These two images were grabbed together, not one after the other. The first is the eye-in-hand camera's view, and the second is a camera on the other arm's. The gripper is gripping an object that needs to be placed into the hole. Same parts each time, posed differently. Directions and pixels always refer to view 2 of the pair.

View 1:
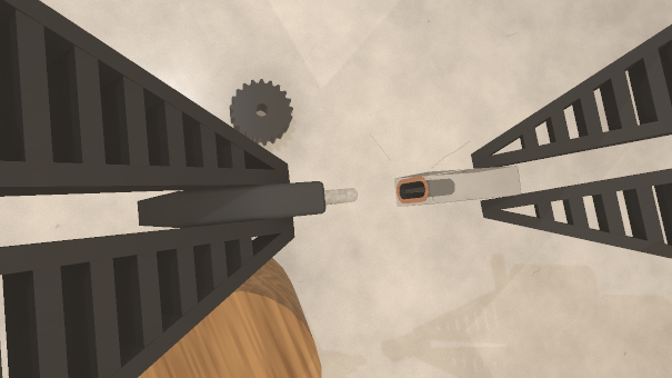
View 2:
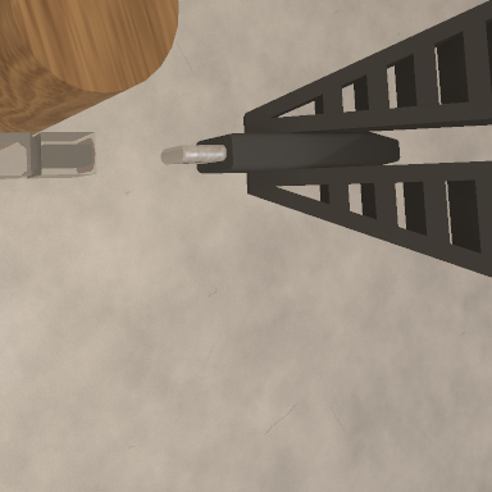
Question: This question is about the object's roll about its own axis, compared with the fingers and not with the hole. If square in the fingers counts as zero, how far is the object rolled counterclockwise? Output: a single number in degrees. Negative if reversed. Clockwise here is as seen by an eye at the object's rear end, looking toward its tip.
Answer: 0
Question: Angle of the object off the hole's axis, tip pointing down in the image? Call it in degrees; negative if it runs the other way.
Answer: 0
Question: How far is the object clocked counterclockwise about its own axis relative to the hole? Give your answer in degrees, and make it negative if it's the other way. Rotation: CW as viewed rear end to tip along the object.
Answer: 0

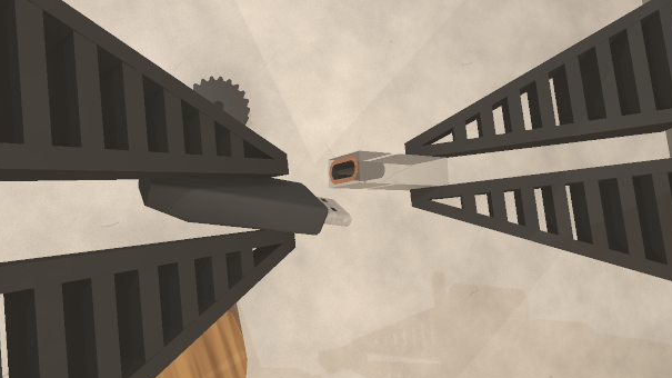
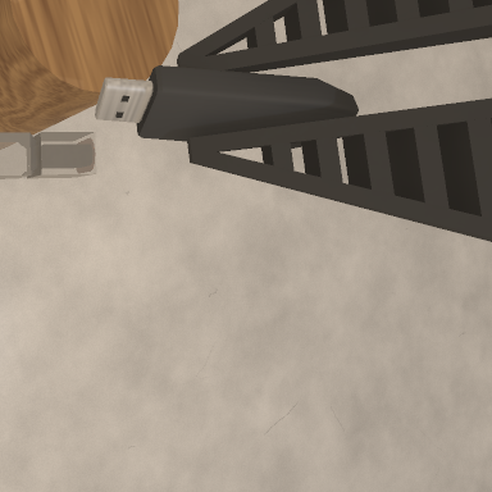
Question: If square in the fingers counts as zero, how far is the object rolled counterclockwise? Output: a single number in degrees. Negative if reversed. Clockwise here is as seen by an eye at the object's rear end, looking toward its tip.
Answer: -32
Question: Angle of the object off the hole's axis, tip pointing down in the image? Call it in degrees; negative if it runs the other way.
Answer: -5
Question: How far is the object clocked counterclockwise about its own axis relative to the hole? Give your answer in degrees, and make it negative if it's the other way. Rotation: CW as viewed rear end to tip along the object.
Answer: -30

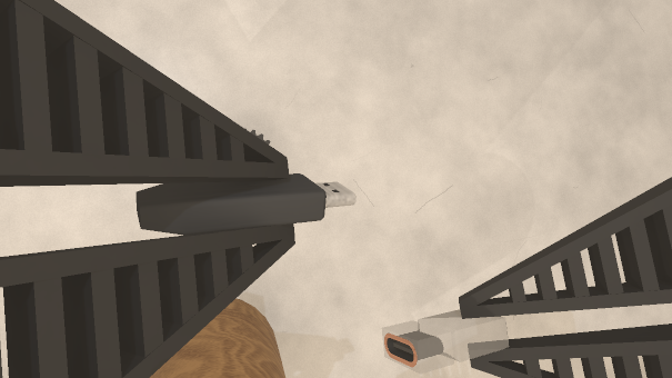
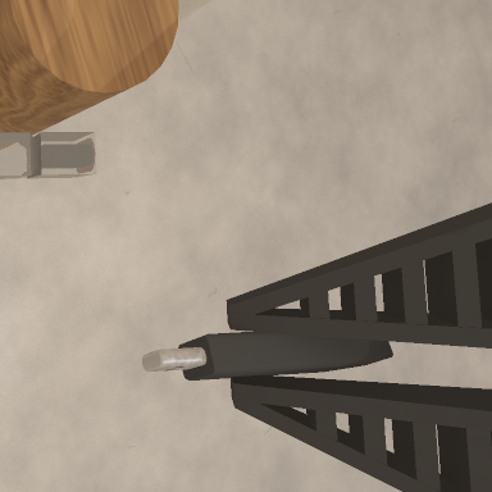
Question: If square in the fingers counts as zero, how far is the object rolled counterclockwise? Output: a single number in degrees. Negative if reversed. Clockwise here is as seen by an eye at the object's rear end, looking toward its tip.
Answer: -24
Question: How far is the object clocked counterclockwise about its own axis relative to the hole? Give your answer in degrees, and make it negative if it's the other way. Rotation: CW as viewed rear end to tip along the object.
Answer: -24

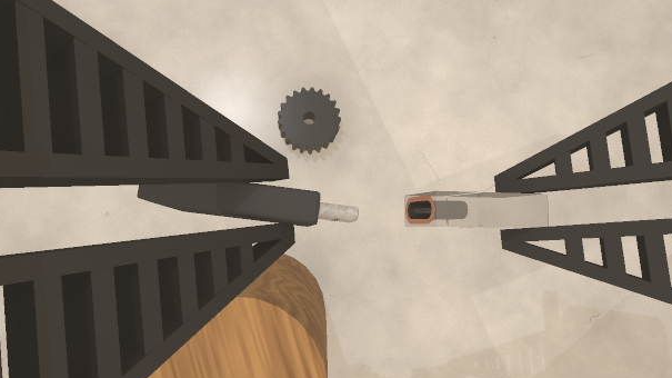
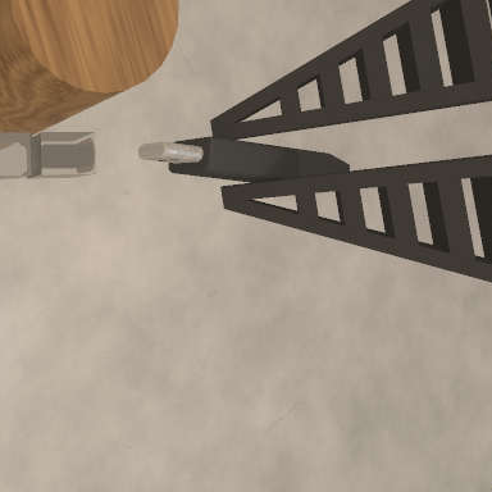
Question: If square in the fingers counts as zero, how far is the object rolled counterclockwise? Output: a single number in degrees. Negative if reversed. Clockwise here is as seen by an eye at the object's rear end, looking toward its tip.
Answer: +3
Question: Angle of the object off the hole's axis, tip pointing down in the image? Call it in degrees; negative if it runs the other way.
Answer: -7
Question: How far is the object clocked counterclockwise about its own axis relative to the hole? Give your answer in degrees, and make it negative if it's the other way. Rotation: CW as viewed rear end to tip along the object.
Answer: +2

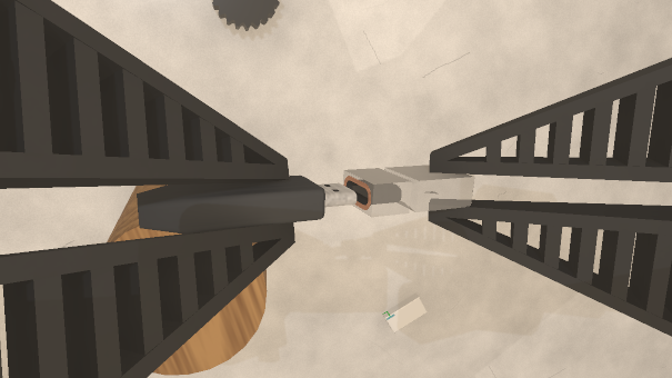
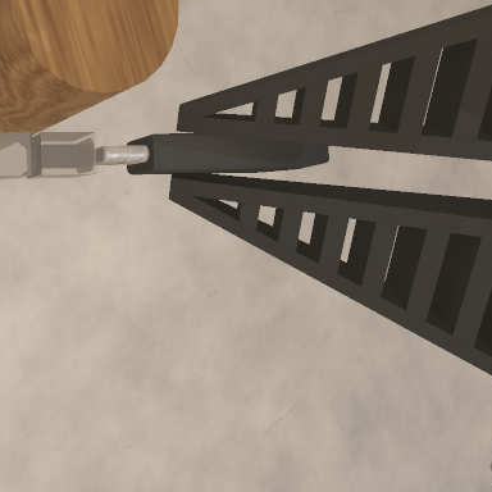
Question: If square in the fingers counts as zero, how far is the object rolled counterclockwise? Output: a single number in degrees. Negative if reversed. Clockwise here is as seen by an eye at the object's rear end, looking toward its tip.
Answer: -19
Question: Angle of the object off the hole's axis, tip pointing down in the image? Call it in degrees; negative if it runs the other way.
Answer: 0
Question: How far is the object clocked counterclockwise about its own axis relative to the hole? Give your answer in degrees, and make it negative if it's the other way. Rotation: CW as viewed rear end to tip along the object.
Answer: 0
